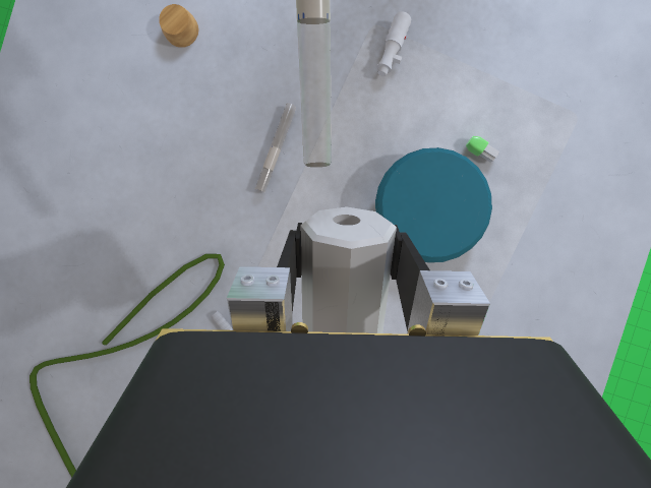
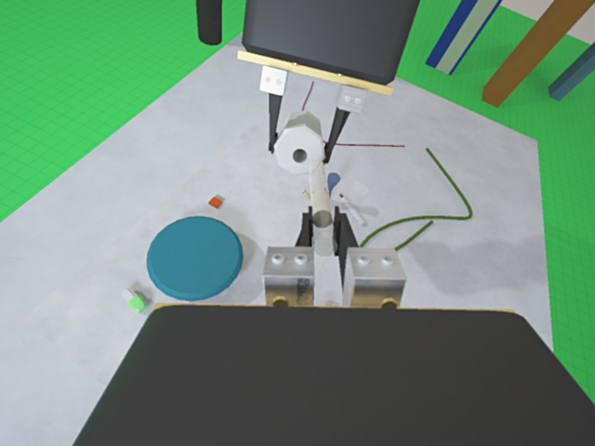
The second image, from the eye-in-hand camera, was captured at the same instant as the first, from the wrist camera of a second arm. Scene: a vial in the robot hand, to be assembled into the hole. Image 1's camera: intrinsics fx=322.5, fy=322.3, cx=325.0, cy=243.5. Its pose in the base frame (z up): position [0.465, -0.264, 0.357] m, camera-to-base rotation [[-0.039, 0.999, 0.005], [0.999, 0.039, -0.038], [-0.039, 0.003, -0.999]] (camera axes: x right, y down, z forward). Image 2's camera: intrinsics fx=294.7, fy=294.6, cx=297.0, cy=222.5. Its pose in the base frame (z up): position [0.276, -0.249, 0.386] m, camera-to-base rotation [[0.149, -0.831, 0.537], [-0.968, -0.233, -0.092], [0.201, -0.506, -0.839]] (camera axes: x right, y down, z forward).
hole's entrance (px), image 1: (346, 219)
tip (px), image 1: (317, 164)
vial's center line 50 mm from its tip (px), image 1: (313, 19)
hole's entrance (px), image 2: (299, 156)
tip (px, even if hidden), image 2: (316, 166)
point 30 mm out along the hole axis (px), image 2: (298, 168)
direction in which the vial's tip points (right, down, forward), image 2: [0.01, -0.55, 0.84]
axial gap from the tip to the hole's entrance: 26 mm
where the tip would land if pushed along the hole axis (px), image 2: (316, 155)
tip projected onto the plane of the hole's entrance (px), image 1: (317, 221)

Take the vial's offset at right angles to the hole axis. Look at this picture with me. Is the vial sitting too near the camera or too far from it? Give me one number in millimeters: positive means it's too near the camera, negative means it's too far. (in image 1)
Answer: +3 mm

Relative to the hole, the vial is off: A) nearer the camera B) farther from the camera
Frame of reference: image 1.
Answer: A

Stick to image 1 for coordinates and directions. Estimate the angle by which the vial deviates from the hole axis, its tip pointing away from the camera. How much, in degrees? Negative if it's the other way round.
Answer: -1.9

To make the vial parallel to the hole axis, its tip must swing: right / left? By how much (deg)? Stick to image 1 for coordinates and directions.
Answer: left, 2.1 degrees

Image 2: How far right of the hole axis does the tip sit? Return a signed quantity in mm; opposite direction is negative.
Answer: 14

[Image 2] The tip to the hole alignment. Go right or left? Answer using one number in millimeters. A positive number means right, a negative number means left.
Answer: -14
